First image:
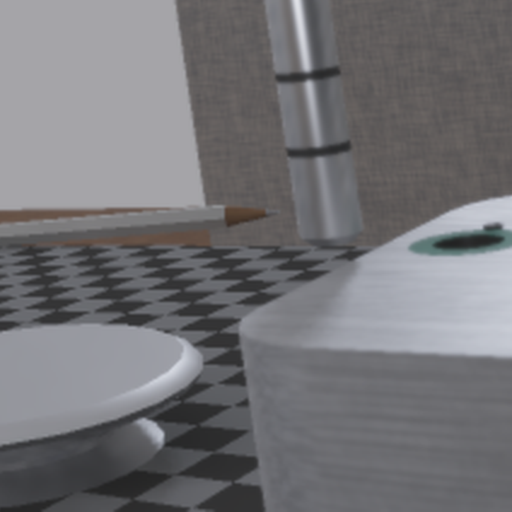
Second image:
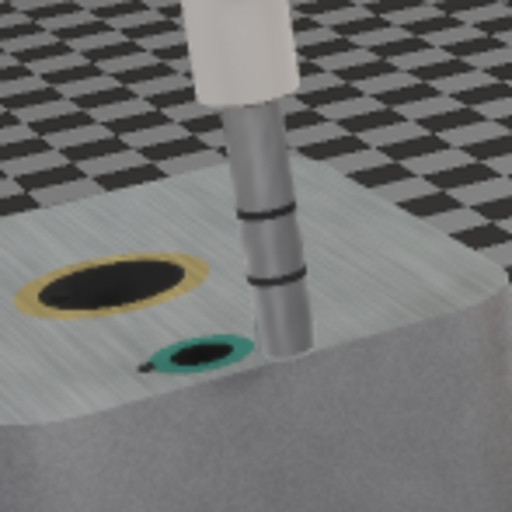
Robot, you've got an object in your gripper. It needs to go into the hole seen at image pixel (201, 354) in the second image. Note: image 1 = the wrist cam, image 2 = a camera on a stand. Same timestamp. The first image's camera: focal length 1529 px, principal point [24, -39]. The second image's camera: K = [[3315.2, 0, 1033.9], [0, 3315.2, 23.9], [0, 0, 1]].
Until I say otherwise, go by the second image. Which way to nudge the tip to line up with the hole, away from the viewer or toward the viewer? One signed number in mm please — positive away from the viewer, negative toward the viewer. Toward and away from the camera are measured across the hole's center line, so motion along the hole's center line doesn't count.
+9
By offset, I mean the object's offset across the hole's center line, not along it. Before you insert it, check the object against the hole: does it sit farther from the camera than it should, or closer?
Closer
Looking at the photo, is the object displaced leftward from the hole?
No
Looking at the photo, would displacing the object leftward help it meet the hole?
Yes
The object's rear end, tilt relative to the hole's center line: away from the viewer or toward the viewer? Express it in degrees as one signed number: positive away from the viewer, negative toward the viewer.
0
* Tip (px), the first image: [332, 241]
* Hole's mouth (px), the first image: [468, 242]
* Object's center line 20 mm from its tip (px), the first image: [303, 43]
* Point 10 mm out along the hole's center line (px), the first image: [453, 141]
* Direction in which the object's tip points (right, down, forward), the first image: [0.14, 0.99, -0.01]
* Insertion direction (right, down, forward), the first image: [0.14, 0.99, -0.01]
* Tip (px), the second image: [289, 354]
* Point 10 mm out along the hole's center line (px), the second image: [187, 269]
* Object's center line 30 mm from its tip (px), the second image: [248, 91]
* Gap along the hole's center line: 2 mm
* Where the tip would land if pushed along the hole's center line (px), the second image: [291, 367]
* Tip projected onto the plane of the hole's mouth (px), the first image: [334, 256]
